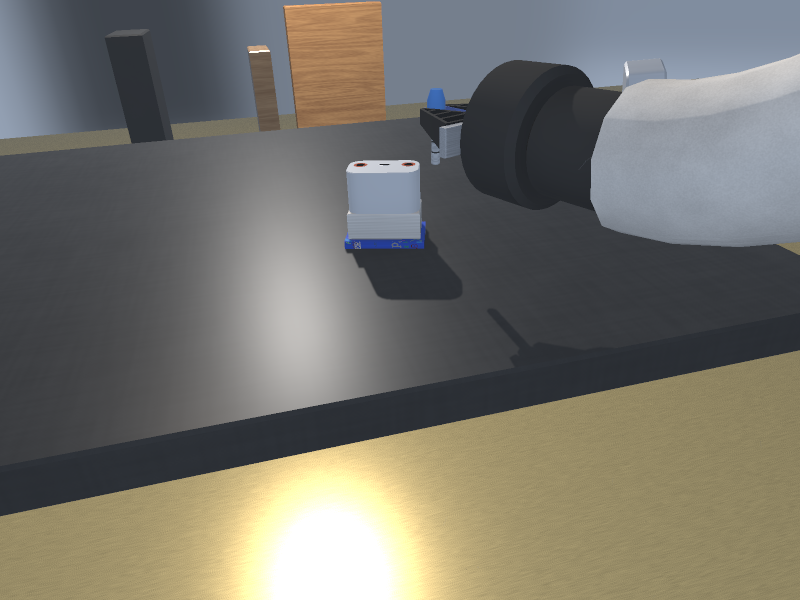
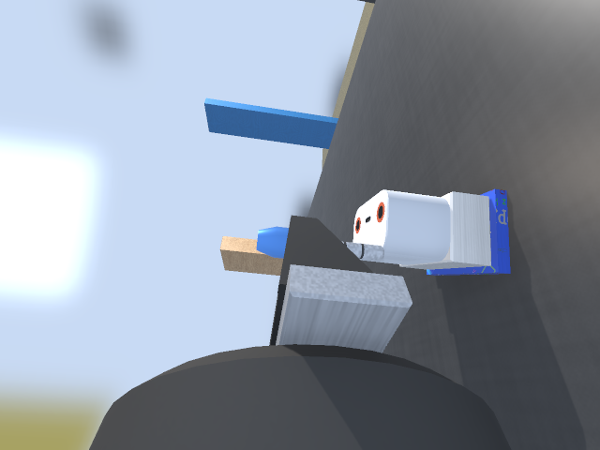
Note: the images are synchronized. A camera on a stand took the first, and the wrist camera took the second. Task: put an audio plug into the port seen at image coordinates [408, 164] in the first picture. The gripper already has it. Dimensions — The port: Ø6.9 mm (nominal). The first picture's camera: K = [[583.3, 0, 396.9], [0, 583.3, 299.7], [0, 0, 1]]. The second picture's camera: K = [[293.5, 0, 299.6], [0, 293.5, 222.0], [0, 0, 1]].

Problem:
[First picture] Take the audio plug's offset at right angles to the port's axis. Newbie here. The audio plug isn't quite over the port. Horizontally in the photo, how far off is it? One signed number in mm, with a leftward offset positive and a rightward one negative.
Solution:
-20.3 mm
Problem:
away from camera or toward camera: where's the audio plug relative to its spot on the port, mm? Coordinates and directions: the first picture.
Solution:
toward camera, 24.5 mm
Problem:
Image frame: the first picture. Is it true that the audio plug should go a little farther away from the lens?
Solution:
Yes
